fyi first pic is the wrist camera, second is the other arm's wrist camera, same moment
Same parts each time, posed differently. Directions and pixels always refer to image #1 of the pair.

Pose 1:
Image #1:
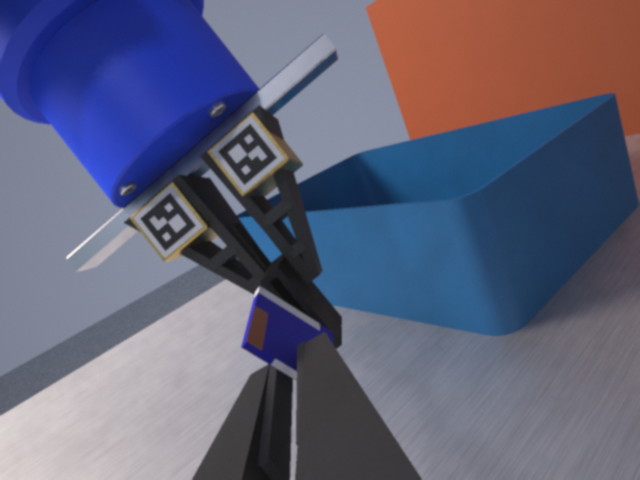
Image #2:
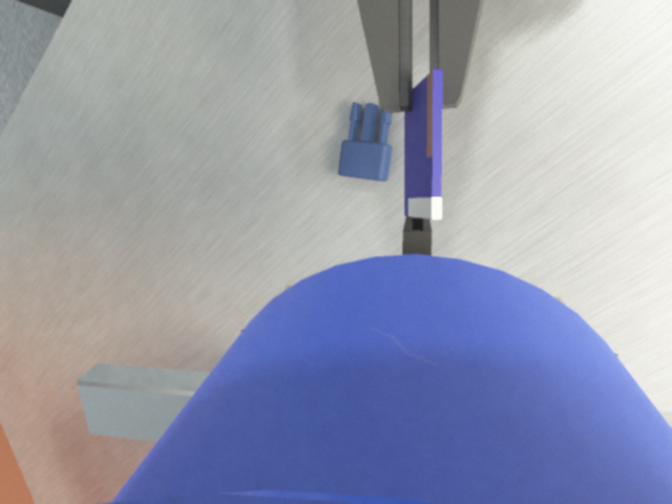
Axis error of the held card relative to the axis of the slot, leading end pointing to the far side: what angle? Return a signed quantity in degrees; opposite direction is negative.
-3
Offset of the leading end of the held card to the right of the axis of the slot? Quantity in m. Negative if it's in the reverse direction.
-0.002
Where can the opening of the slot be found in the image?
[301, 313]

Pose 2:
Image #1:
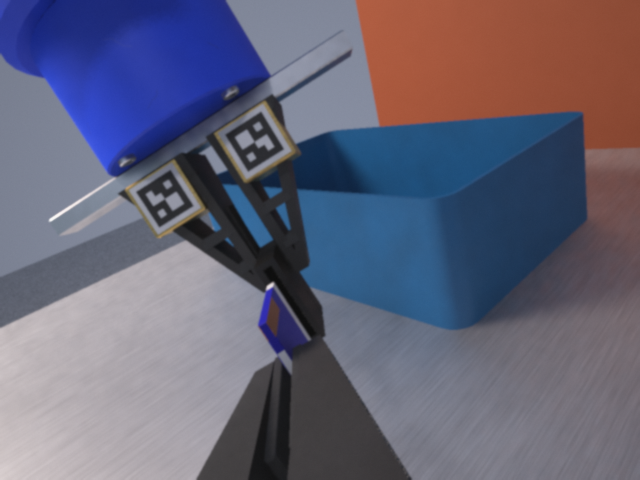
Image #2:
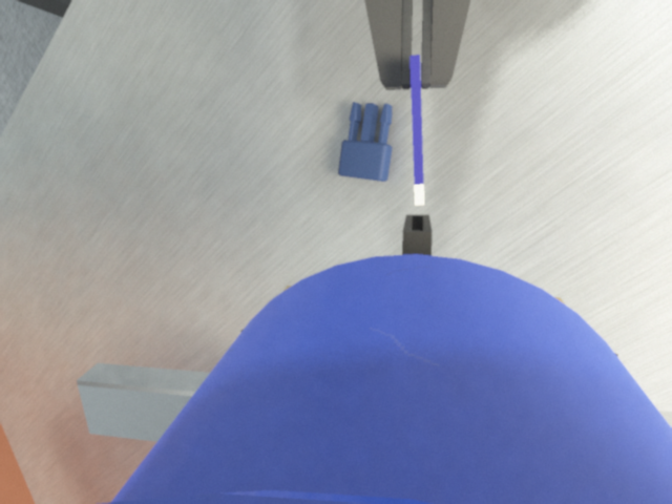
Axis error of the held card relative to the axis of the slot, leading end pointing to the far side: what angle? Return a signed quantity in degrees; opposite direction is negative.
5
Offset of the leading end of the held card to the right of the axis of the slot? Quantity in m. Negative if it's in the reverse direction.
0.001
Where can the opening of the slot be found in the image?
[290, 303]

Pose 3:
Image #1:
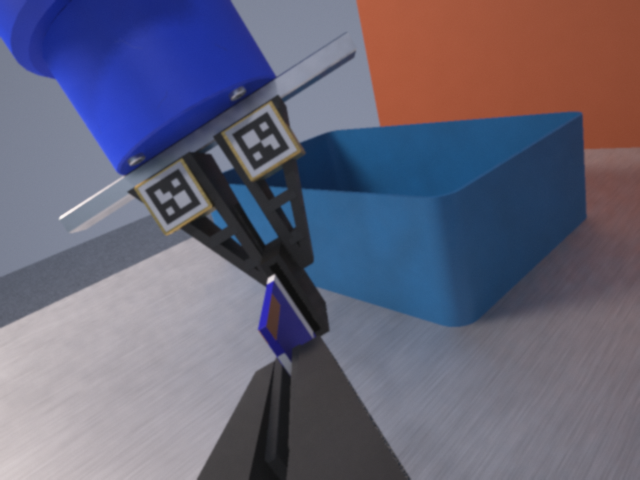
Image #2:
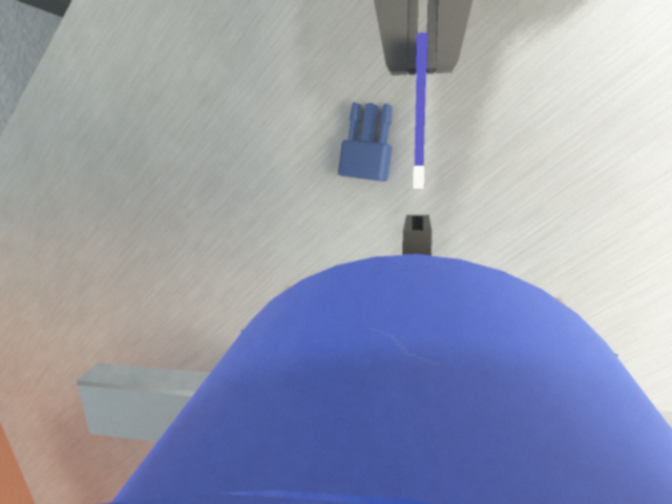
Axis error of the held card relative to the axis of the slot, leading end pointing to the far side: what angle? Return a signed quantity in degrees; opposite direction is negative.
0
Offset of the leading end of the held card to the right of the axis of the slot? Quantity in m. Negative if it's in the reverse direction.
0.000
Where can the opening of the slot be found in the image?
[295, 298]

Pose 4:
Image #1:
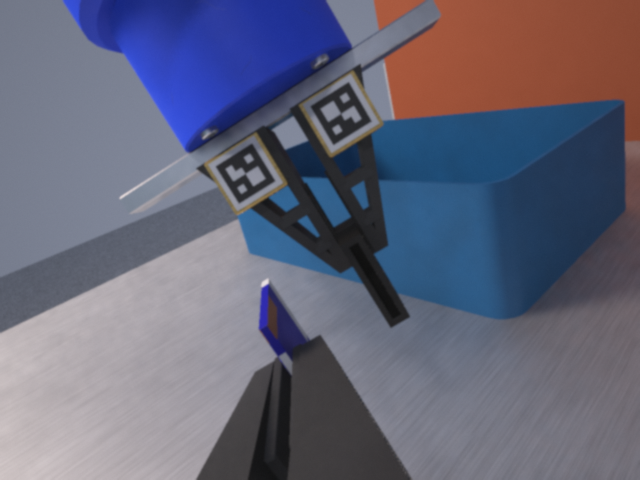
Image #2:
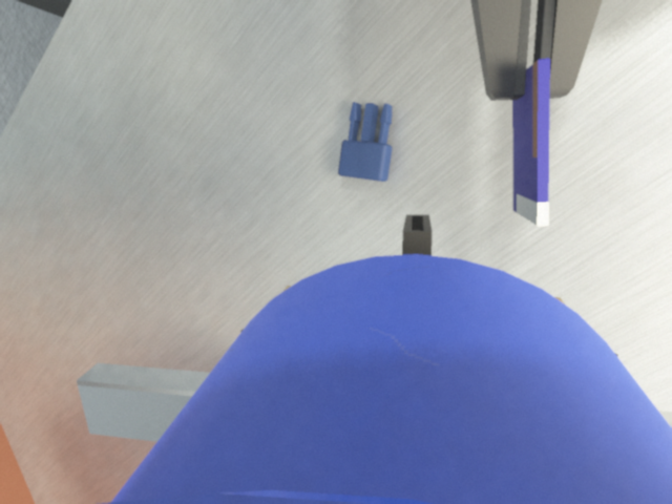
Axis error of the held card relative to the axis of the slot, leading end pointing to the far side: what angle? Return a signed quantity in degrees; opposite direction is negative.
2
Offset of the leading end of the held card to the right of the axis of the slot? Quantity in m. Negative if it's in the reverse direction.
-0.025
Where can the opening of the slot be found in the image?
[375, 282]

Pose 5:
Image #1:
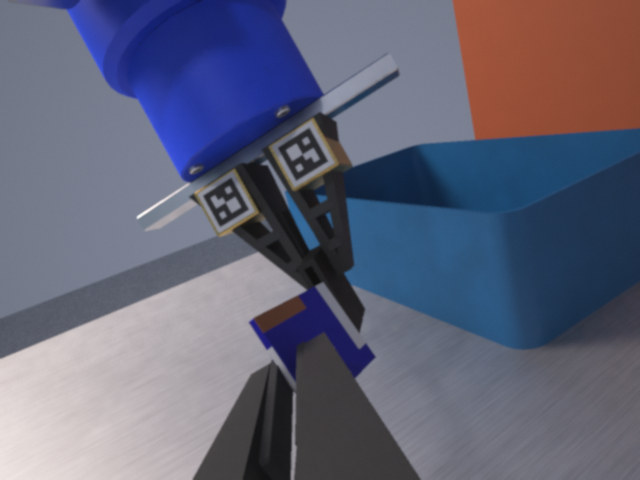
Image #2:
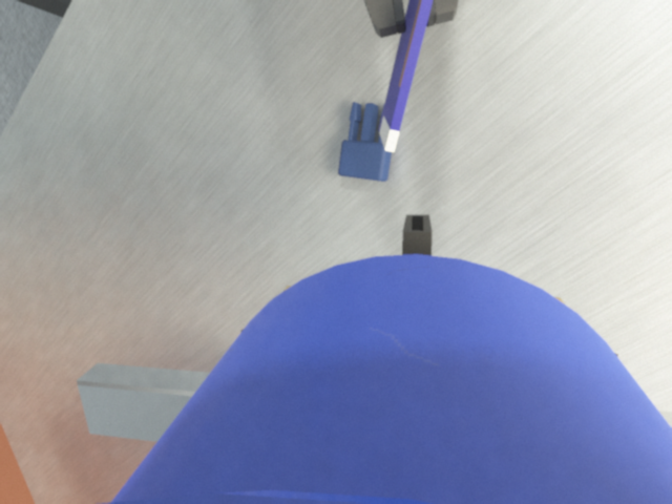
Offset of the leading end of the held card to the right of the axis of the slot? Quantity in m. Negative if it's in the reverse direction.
0.007
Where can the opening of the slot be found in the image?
[327, 301]
